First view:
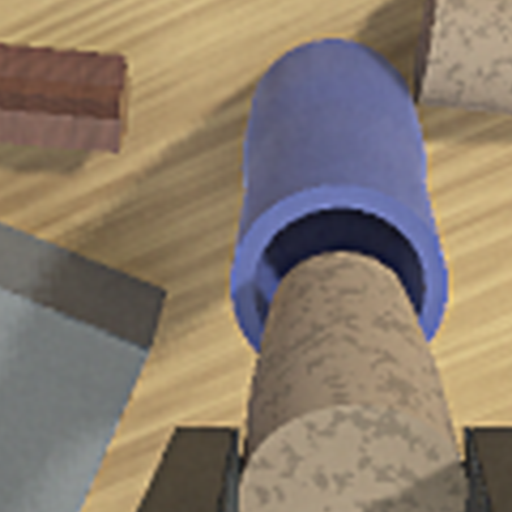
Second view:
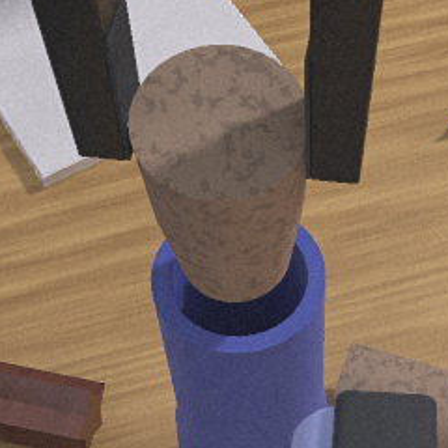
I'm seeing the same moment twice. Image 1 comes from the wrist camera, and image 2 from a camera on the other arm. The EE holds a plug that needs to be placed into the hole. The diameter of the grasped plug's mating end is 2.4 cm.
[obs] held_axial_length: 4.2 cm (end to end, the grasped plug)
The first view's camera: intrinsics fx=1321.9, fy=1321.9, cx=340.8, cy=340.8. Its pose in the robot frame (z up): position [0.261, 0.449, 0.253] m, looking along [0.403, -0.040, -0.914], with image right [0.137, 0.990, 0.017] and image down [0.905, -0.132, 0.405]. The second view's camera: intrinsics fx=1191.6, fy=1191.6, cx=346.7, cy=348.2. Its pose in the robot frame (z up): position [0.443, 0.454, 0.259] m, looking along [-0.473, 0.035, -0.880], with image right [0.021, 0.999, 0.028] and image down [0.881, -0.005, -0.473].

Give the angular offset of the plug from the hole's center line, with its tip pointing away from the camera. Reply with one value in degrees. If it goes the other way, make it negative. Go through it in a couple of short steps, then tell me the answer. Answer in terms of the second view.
If it were straight, the plug would be seen about 33° from end-on
It's seen about 26° from end-on
Its back end leans 33 - 26 = 7° closer to the camera, so its tip points farther from the camera
So: 7
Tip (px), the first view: (339, 314)
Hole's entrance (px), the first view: (339, 289)
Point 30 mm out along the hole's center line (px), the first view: (343, 380)
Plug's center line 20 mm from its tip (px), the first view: (345, 394)
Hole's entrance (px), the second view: (238, 275)
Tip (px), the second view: (235, 251)
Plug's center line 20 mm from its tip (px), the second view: (228, 195)
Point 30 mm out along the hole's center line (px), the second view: (228, 174)
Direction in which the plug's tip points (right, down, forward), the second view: [-0.03, 0.36, 0.93]
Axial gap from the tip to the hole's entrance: 8.5 mm
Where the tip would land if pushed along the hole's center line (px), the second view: (237, 277)
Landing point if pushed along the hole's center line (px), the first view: (338, 291)
